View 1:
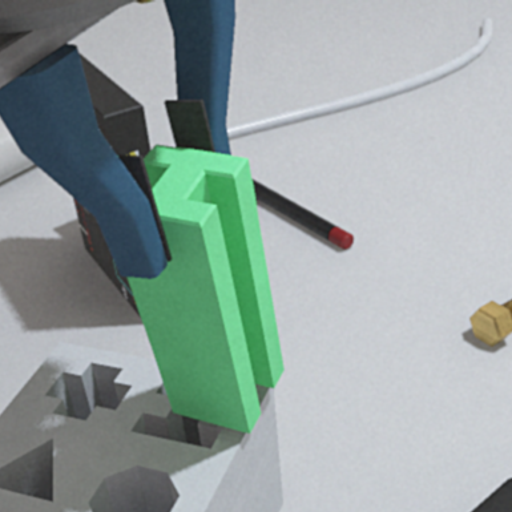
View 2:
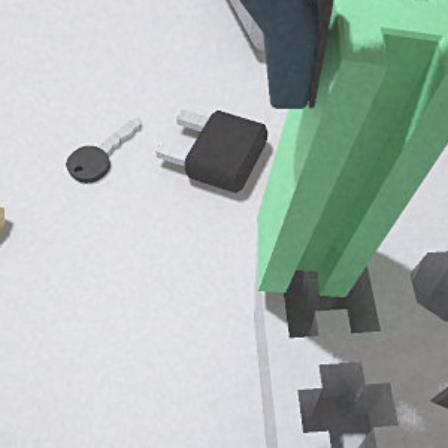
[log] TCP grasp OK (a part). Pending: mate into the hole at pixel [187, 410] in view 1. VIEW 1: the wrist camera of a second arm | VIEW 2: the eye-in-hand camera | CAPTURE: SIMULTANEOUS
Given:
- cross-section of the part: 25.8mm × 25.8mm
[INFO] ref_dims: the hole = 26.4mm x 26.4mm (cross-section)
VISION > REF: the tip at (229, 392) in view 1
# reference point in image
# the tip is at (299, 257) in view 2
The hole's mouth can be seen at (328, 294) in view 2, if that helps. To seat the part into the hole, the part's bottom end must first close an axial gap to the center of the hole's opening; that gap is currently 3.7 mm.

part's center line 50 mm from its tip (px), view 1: (199, 270)
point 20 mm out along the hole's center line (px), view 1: (179, 360)
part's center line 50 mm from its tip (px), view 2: (354, 135)
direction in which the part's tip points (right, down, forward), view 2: [-0.15, 0.44, 0.89]
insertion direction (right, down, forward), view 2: [0.01, 0.44, 0.90]
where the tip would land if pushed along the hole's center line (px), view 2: (298, 263)
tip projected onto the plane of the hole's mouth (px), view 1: (230, 401)

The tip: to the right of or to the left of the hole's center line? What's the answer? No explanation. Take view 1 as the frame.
right

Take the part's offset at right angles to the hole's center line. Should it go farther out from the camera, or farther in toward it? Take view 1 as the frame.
Farther in toward the camera, 1 mm.

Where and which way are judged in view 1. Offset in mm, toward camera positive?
-1 mm

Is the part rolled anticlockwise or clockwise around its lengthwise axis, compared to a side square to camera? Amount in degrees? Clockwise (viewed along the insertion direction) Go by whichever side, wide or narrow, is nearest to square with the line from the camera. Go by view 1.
clockwise, 36°

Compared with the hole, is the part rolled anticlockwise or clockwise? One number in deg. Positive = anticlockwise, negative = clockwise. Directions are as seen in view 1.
-5

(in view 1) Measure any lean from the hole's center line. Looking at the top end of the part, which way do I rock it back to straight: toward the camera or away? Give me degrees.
Away from the camera, 8°

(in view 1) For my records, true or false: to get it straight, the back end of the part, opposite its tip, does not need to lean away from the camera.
False

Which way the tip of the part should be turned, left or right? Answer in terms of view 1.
It should be turned to the left.

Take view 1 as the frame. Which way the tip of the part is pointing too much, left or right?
It points too much to the right.

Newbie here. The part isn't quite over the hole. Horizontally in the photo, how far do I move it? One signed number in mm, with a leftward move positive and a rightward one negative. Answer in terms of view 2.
-11 mm

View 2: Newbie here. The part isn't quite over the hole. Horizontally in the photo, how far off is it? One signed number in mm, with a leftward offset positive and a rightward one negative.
+11 mm
